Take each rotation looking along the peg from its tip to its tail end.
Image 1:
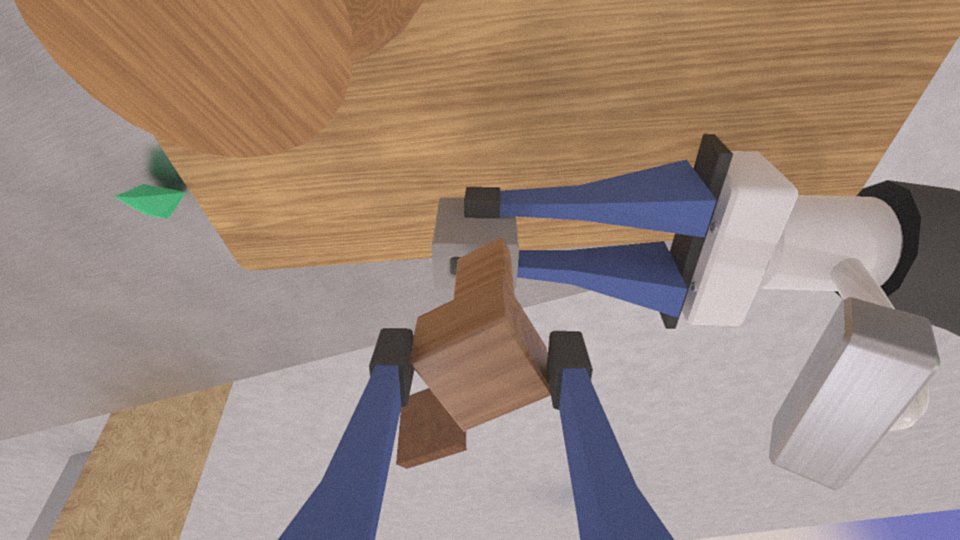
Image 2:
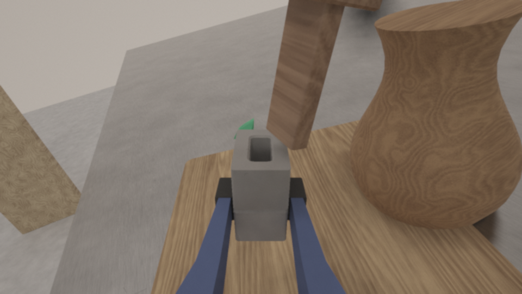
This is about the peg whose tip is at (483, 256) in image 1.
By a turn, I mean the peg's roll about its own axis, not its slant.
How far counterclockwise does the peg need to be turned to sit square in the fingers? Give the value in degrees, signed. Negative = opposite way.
30.2

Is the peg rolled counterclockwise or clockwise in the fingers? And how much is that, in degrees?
30.2 degrees clockwise
